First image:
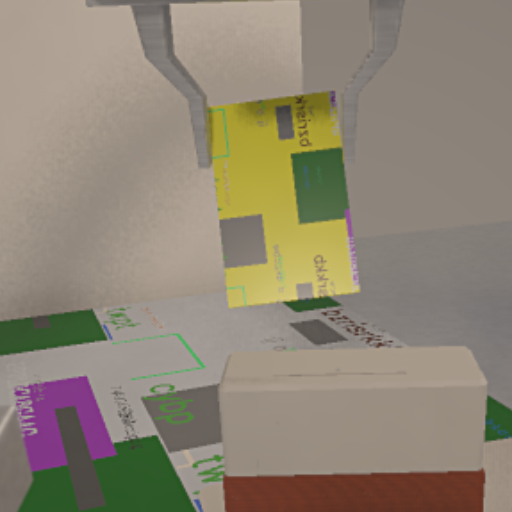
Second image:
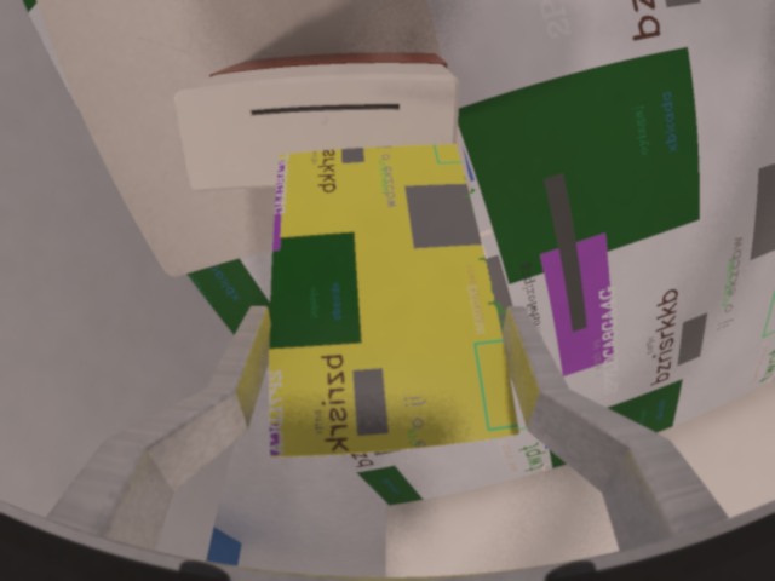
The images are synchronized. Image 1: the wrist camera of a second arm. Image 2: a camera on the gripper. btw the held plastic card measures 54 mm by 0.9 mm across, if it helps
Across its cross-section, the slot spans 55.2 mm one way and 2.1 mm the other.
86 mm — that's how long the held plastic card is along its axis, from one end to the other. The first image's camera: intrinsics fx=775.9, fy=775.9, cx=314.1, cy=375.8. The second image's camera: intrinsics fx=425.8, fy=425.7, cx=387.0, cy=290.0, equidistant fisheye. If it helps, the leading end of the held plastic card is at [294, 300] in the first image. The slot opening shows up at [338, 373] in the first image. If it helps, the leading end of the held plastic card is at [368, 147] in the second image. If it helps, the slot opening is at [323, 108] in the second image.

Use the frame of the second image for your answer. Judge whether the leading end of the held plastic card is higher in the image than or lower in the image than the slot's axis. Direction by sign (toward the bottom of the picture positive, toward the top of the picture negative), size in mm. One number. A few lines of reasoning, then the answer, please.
Tip at [368, 147], slot at [323, 108]
Gap along the axis ≈ 30.2 mm
Pushed straight in, it lands at [371, 123]
Its miss has a component of 16.3 px toward the bottom of the picture
Scale that way ≈ 2.6 px/mm
Offset = 16.3 / 2.6 = 6.3 mm
Answer: +6.3
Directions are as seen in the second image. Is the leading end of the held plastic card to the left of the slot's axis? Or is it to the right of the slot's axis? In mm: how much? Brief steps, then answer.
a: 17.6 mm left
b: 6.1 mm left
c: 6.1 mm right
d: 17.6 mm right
Tip at [368, 147], slot at [323, 108]
Gap along the axis ≈ 30.2 mm
Pushed straight in, it lands at [371, 123]
Its miss has a component of 48.0 px to the right
Scale that way ≈ 2.73 px/mm
Offset = 48.0 / 2.73 = 17.6 mm
Answer: d
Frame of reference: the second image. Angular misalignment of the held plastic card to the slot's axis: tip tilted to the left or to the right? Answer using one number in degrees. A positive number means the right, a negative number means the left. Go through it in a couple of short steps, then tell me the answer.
Tip at [368, 147]
50 mm back along its center line: [382, 296]
If it were straight, that would be at [357, 223]
The difference has a component of 21.6 px to the right
At about 4.6 px/mm, that's 21.6 / 4.6 = 4.7 mm
Its rear end leans asin(4.7 / 50) = 5° that way, so its tip points to the left
Answer: -5
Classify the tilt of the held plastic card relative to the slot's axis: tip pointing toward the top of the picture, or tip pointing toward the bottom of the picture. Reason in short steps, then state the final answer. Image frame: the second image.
Tip at [368, 147]
50 mm back along its center line: [382, 296]
If it were straight, that would be at [357, 223]
The difference has a component of 87.2 px toward the bottom of the picture
At about 3.86 px/mm, that's 87.2 / 3.86 = 22.6 mm
Its rear end leans asin(22.6 / 50) = 27° that way, so its tip points toward the top of the picture
Answer: up
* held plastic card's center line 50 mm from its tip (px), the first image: [280, 182]
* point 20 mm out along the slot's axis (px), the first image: [338, 327]
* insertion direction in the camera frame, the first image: [0.03, 0.93, 0.37]
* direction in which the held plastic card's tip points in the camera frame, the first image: [0.12, 0.99, -0.09]
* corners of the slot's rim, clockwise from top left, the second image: [251, 110], [398, 104], [398, 110], [252, 115]
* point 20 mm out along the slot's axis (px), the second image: [314, 121]
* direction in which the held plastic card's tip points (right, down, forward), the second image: [-0.09, -0.89, 0.44]
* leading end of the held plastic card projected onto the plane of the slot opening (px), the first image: [296, 369]
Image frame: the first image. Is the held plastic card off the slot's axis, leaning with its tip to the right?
yes
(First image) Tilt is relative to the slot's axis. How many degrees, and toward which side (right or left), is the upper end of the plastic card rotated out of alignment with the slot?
5° to the left
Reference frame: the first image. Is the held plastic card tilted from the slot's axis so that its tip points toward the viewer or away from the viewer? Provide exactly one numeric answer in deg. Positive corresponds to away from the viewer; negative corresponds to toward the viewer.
-27
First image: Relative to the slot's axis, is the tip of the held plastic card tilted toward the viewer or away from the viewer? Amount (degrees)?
toward, 27°
